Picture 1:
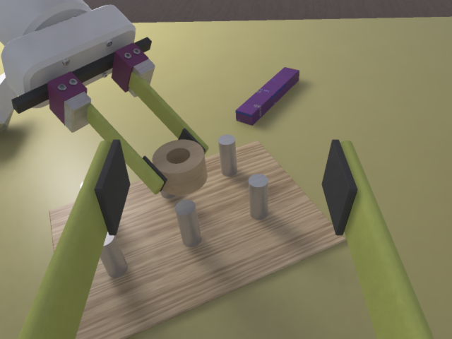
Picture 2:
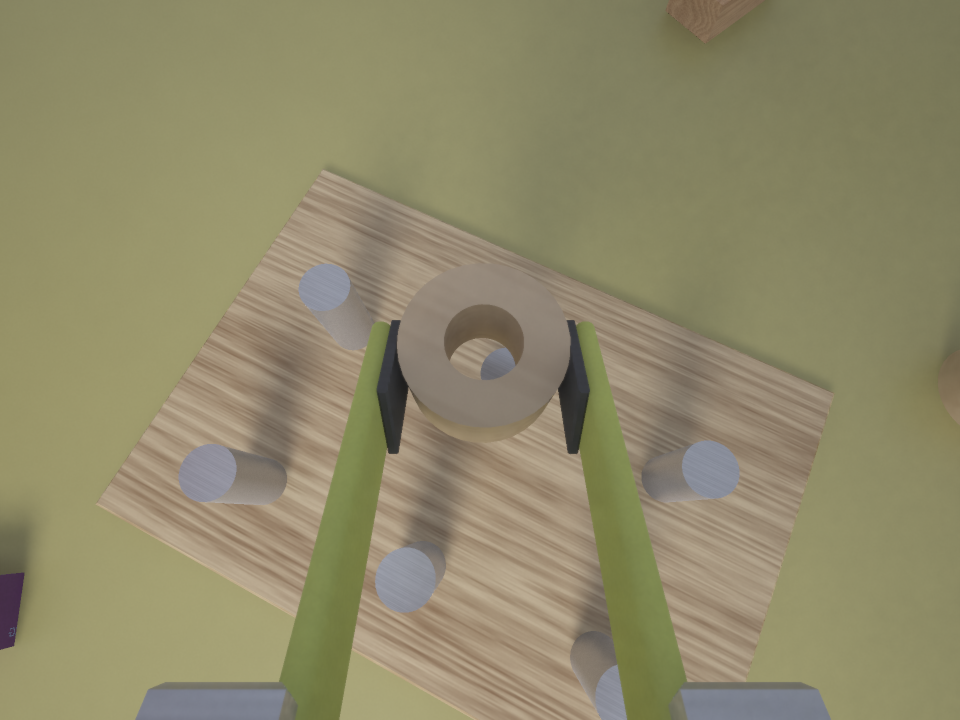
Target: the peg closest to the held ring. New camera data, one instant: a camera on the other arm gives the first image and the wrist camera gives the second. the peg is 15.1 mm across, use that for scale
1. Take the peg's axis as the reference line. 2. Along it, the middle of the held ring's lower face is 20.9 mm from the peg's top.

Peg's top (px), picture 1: [185, 207]
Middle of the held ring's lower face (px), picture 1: [183, 177]
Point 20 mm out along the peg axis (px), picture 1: [181, 187]
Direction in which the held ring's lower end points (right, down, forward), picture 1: [0.08, 0.73, 0.67]
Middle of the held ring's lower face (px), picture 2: [482, 369]
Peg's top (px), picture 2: [507, 373]
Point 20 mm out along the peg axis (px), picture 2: [511, 351]
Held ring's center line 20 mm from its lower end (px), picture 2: [484, 342]
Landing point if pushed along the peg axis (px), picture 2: [482, 390]
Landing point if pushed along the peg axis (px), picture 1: [187, 198]

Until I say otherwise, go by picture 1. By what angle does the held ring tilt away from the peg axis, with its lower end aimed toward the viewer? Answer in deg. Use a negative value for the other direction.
-1

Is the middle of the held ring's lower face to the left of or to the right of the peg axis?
Right

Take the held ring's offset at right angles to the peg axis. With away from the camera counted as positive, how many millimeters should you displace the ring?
-8.1 mm
